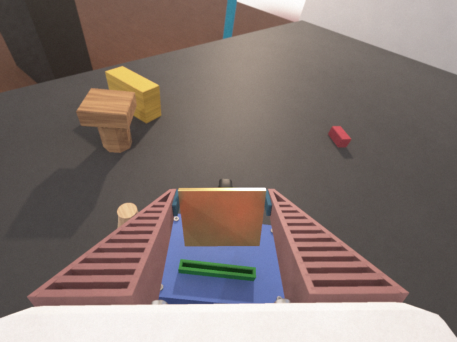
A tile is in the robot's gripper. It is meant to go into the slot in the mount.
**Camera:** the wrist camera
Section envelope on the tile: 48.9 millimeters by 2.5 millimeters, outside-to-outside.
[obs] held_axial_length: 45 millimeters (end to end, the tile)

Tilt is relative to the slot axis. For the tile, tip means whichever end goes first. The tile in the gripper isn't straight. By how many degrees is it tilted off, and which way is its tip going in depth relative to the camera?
12°, tip toward the camera
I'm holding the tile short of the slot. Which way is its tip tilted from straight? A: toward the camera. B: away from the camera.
A
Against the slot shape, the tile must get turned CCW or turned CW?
CW
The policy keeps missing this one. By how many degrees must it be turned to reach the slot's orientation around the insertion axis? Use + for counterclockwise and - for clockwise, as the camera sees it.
-3°
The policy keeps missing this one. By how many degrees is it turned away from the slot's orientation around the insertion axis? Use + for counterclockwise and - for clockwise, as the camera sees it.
3°
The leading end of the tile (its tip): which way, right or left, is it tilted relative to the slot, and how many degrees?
Right, 11°
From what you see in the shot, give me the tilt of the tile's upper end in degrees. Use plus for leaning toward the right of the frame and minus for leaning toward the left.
-11°
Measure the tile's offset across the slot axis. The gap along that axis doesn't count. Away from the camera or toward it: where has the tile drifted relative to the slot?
Away from it
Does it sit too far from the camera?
Yes.
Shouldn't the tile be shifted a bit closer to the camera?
Yes
